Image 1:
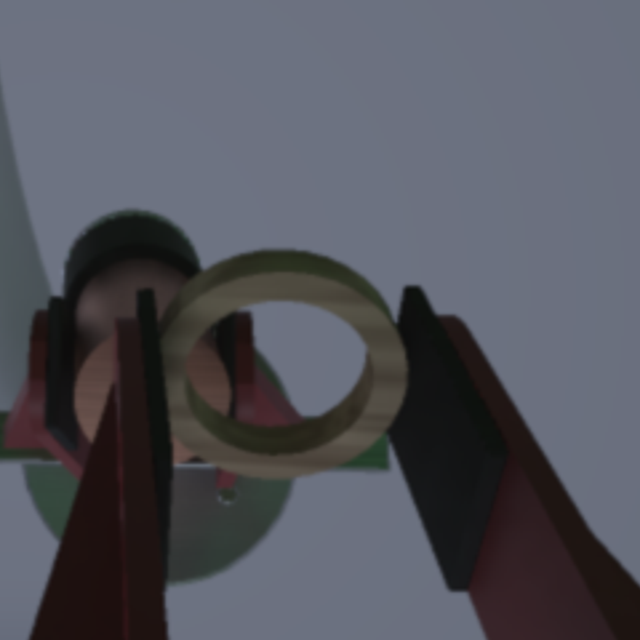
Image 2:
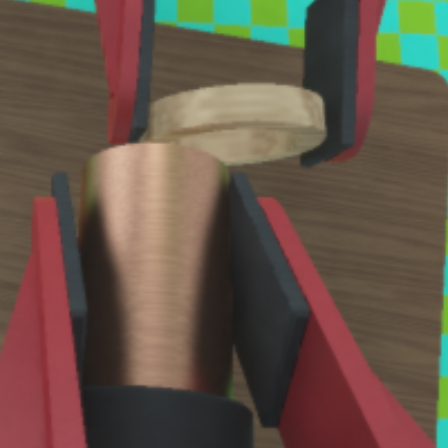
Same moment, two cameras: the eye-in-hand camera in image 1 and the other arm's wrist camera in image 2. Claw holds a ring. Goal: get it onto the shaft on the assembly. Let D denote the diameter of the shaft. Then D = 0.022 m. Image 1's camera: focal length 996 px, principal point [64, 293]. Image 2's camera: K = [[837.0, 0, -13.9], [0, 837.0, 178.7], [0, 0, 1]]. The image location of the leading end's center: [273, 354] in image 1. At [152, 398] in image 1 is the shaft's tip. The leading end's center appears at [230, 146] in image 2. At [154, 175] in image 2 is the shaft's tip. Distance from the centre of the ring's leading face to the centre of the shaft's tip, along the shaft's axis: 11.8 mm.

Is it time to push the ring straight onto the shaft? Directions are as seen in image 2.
No. Swing the ring's tail end 3° right and 13° to the far side, pivoting on its leading end. Shift the ring 12 mm left and 14 mm to the near side. Then guide it straight on.
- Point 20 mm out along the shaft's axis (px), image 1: [163, 464]
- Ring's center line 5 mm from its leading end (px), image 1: [276, 376]
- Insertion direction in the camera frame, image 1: [0.02, -0.30, 0.95]
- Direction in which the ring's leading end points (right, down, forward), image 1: [0.11, -0.50, 0.86]
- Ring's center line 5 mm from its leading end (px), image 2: [228, 118]
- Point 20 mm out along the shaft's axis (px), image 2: [156, 64]
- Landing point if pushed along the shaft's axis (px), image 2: [231, 210]
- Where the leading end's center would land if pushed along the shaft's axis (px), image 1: [258, 323]
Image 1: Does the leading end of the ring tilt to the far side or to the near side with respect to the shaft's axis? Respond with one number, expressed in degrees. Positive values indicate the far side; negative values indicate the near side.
-10
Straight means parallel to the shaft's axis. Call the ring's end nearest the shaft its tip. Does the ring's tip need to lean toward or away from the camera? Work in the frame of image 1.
It needs to lean away from the camera.
